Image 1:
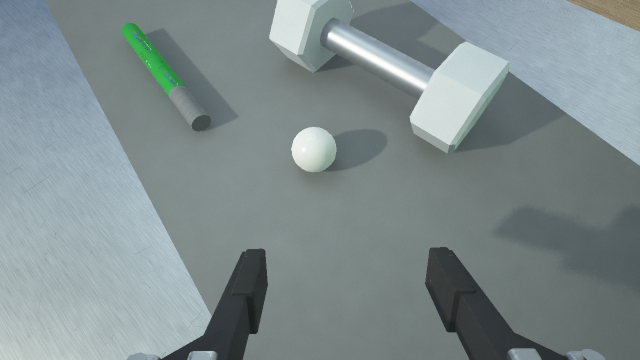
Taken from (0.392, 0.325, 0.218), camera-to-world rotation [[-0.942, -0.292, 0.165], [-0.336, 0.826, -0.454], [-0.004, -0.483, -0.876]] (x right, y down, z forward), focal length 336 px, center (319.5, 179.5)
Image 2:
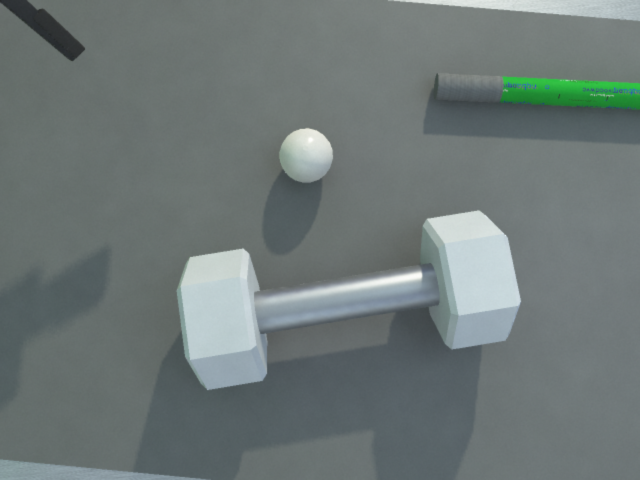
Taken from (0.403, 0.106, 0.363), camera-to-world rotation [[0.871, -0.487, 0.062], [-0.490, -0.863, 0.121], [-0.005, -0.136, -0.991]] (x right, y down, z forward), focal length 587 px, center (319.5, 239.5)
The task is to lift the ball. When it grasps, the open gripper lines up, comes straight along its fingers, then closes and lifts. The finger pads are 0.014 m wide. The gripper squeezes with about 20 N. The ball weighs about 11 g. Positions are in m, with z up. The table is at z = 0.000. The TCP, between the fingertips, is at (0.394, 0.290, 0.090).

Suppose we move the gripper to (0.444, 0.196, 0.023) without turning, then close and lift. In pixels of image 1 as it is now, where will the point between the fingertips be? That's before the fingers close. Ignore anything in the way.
(313, 142)

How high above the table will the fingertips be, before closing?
0.023 m

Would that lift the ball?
Yes

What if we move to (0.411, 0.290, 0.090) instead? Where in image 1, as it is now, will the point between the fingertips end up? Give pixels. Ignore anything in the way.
(304, 252)

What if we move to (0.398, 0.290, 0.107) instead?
(340, 250)
